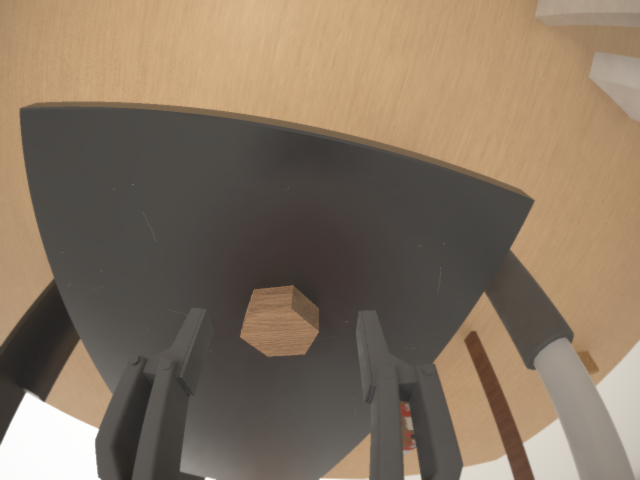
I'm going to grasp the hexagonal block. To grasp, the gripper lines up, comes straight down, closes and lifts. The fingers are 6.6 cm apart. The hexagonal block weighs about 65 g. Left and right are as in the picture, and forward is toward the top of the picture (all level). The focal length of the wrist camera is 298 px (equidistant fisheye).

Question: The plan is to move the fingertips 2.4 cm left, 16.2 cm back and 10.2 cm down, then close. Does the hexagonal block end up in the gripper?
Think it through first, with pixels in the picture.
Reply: Open fingertips: [250, 351] and [312, 353]
Their height above the table: 1.4 cm
Way in: clear.
Between the pads: nothing. They close 0.6 cm to the side of it.
Answer: No.

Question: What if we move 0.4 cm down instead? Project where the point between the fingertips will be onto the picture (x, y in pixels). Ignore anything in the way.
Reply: [282, 315]

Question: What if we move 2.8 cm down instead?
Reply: [287, 281]
